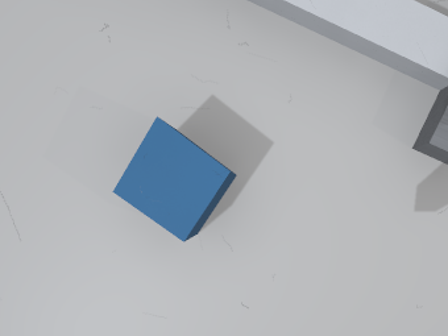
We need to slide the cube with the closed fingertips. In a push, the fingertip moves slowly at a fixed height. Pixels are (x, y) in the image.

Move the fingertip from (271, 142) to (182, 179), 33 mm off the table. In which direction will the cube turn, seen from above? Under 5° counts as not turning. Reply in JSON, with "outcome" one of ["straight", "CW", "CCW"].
{"outcome": "CW"}
